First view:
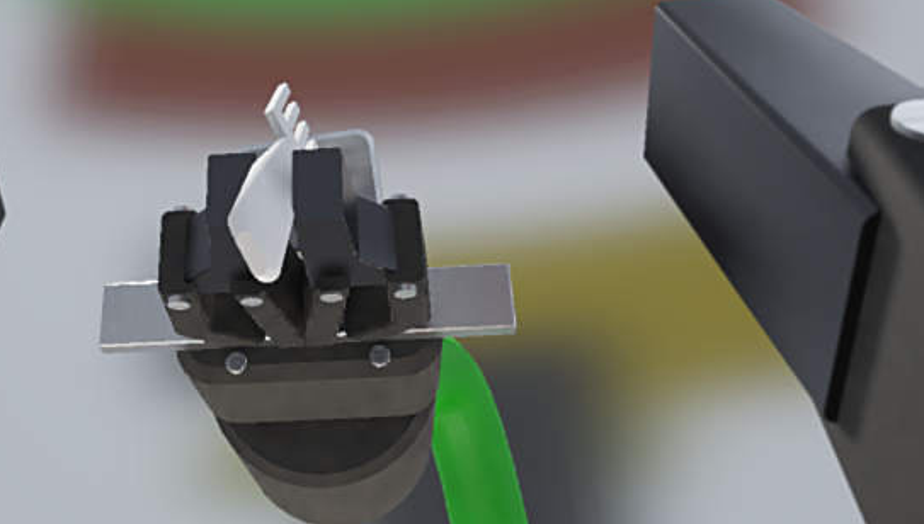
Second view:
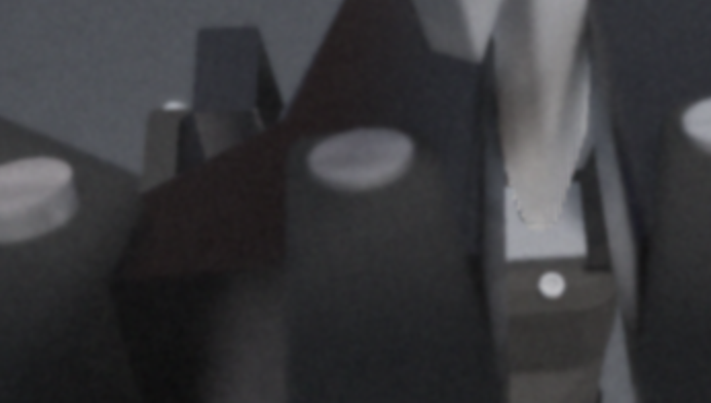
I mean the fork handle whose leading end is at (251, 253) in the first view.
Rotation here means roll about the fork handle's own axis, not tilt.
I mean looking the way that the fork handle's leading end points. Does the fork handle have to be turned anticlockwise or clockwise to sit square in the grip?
anticlockwise
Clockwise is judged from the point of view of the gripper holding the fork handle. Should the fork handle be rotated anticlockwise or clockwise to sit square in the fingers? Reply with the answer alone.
anticlockwise
